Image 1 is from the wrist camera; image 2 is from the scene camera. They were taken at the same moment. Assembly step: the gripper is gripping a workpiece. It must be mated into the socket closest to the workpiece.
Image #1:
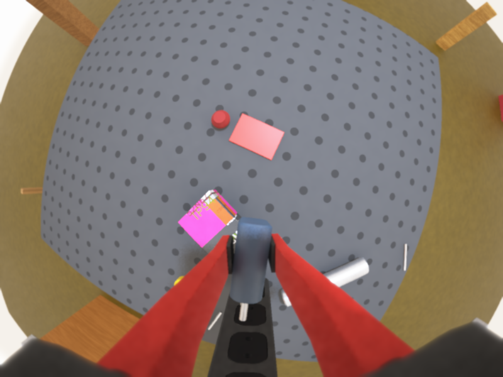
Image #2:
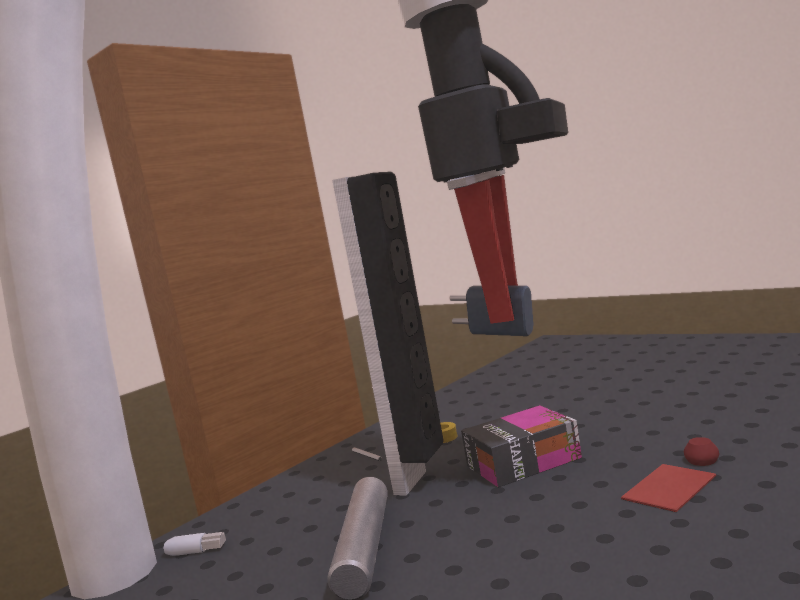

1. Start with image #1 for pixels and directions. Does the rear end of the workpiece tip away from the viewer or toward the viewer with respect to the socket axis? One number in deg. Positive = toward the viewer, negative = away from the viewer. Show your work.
Leading end at [242, 312]
50 mm back along its center line: [251, 243]
If it were straight, that would be at [241, 244]
The difference has a component of 2.2 px away from the viewer
At about 0.52 px/mm, that's 2.2 / 0.52 = 4.2 mm
Its rear end leans asin(4.2 / 50) = 5° that way, so its leading end points toward the viewer
Answer: -5
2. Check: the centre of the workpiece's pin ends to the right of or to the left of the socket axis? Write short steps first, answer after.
Leading end at [242, 312], socket at [248, 346]
Gap along the axis ≈ 35.4 mm
Pushed straight in, it lands at [244, 345]
Its miss has a component of 4.0 px to the left
Scale that way ≈ 1.34 px/mm
Offset = 4.0 / 1.34 = 3.0 mm
Answer: left
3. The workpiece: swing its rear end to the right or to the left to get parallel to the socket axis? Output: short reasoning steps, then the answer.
Leading end at [242, 312]
50 mm back along its center line: [251, 243]
If it were straight, that would be at [241, 244]
The difference has a component of 10.9 px to the right
At about 1.67 px/mm, that's 10.9 / 1.67 = 6.5 mm
Its rear end leans asin(6.5 / 50) = 7° that way, so its leading end points to the left
Answer: left
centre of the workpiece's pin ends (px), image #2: [451, 309]
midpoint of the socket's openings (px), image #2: [409, 313]
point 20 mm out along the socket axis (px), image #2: [432, 311]
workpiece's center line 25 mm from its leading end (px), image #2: [480, 310]
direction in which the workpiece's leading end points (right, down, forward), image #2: [-0.87, -0.02, 0.50]
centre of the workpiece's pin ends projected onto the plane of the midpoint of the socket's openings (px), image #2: [411, 314]
